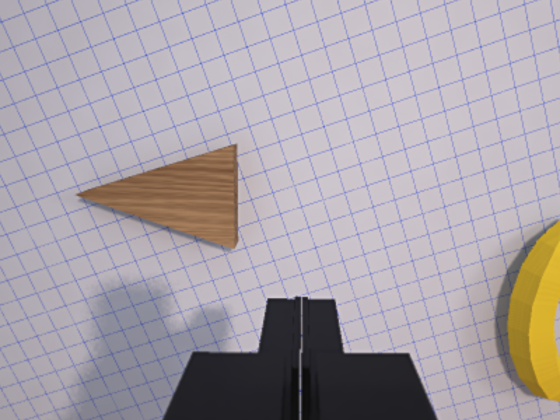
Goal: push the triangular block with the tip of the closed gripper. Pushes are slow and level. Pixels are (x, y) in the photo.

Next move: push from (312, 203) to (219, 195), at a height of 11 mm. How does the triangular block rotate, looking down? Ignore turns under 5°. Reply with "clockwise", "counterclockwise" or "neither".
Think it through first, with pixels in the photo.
In the photo, it goes mostly left.
The center of mass is at (184, 194).
The push's line passes through the center of mass.
Pushing left, through the center of mass, slides it with almost no turn.
Answer: neither
